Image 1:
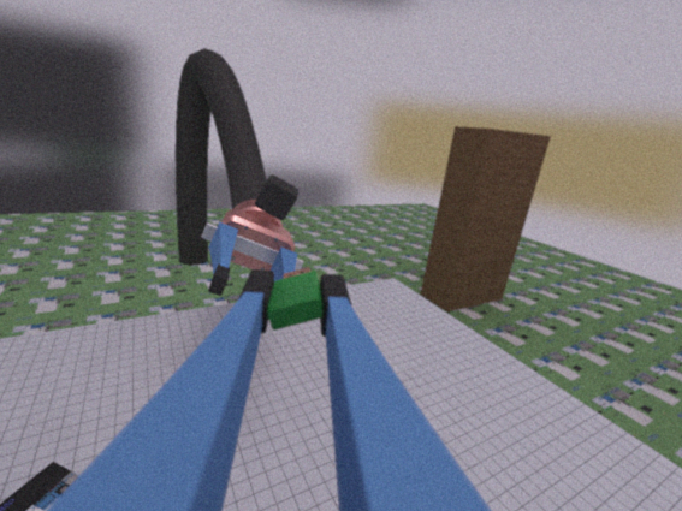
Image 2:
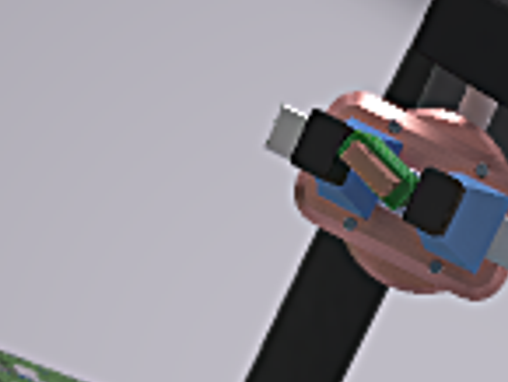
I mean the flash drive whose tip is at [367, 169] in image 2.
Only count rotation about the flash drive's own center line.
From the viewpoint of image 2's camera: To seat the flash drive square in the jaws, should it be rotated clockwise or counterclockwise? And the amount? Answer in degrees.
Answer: 19 degrees counterclockwise
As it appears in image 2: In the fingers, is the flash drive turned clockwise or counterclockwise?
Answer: Clockwise
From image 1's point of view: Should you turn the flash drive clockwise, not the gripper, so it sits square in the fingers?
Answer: Yes
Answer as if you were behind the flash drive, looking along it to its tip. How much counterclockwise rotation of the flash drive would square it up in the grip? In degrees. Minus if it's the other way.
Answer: -19
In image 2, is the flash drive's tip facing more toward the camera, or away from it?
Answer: Toward
